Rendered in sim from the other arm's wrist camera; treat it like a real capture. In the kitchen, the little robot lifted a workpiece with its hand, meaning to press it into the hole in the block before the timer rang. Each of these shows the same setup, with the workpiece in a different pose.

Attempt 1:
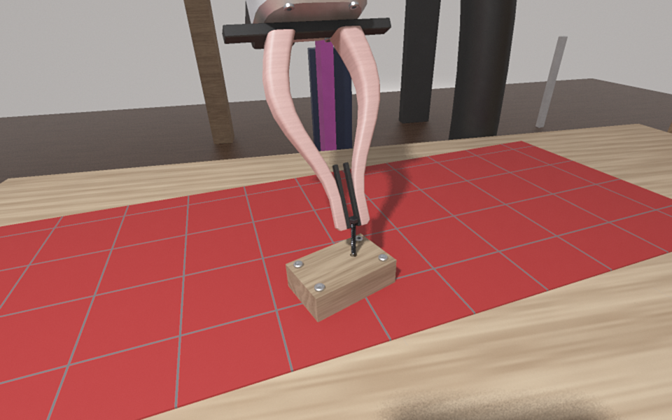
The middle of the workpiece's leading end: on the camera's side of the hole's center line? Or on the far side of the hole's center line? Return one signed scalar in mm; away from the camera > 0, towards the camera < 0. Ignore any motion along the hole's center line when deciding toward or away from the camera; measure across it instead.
0.0
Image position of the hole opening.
(353, 254)
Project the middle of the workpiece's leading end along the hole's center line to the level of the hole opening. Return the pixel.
(353, 254)
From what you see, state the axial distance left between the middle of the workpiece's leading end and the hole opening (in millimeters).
1.7

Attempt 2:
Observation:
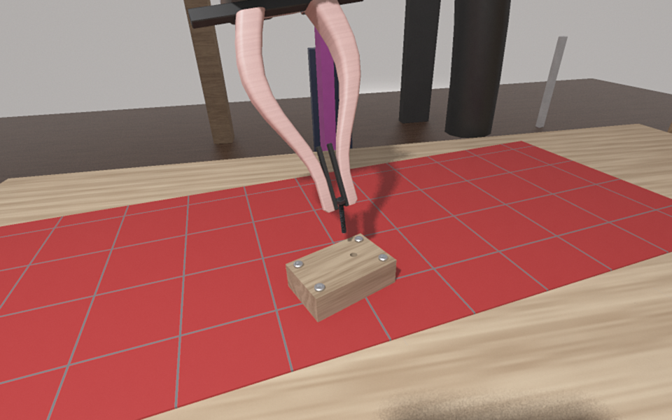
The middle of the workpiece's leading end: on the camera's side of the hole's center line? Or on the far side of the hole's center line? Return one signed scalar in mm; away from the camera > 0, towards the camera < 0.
7.3
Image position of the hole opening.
(353, 254)
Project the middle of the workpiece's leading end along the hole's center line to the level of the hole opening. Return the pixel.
(344, 247)
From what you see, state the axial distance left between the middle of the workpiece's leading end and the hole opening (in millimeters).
11.4

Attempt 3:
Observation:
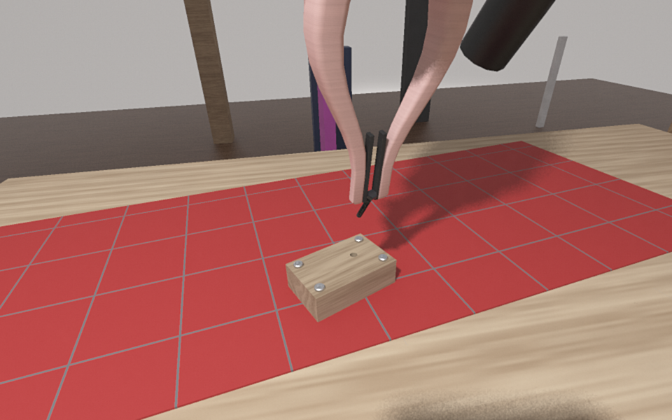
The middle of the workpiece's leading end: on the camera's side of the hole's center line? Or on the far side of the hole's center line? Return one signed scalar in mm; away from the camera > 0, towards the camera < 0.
-2.2
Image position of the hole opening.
(353, 254)
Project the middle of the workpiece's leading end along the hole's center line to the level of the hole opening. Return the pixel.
(358, 257)
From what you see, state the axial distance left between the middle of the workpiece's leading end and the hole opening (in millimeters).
28.4

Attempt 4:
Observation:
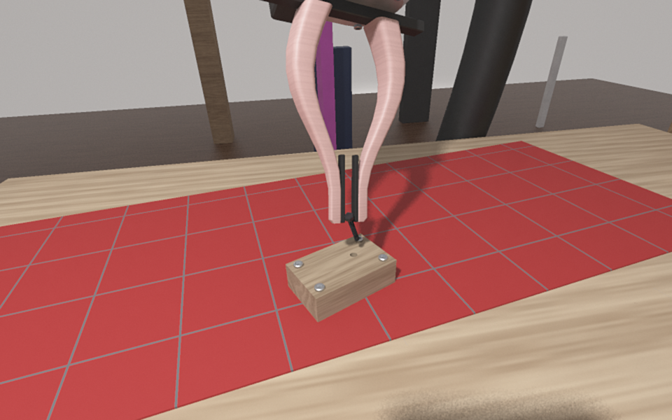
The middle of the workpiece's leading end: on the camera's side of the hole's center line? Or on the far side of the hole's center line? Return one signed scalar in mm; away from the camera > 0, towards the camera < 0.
2.6
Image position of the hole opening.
(353, 254)
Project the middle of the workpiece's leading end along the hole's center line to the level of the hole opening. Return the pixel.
(357, 252)
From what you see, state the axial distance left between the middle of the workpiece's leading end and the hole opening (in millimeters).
9.5

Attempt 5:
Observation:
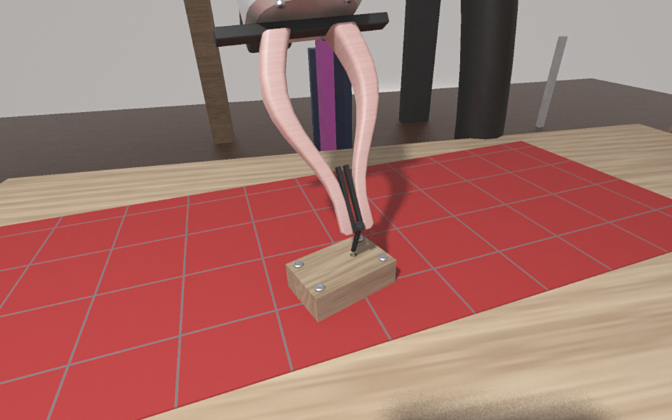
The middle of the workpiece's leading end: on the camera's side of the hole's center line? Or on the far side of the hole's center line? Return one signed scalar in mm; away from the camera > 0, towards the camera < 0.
-2.9
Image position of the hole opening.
(353, 254)
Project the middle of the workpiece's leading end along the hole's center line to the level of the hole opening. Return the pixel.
(353, 257)
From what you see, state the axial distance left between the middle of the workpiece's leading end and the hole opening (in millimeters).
5.4

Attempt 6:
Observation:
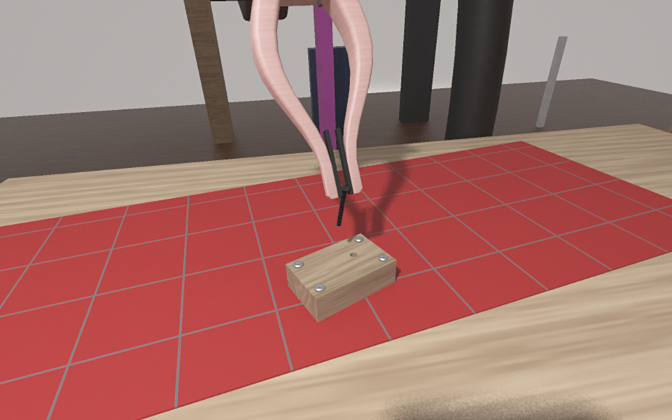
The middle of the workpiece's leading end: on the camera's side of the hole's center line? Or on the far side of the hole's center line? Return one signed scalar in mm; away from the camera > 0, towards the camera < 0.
-0.3
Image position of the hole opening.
(353, 254)
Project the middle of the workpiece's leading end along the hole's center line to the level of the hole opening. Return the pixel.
(339, 255)
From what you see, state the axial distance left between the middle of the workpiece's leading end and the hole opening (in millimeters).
20.9

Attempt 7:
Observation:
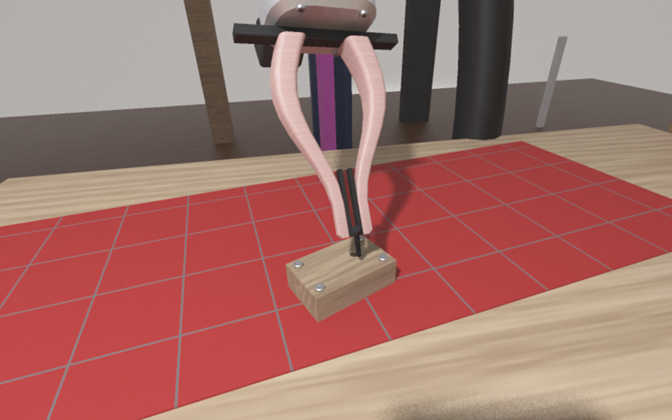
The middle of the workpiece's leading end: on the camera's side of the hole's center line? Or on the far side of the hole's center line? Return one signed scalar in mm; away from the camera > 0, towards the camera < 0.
-6.9
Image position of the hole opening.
(353, 254)
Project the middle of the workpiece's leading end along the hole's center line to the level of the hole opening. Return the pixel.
(358, 262)
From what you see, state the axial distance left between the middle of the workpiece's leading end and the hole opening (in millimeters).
4.9

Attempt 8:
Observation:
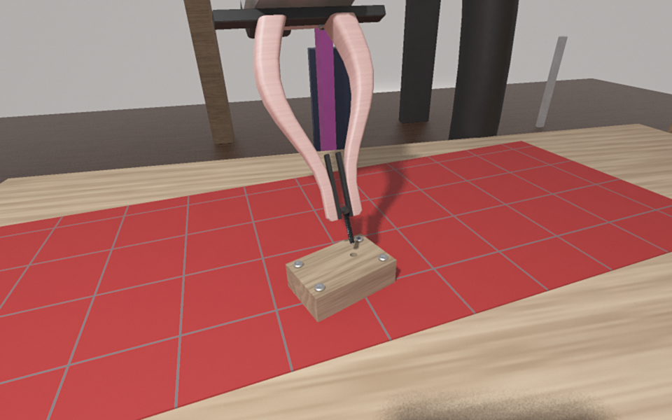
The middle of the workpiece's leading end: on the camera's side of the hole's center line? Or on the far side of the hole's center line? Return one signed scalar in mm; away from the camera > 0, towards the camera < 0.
1.3
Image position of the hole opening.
(353, 254)
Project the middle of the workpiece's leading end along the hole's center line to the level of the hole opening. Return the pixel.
(352, 253)
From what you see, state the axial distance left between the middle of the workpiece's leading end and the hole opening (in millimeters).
8.0
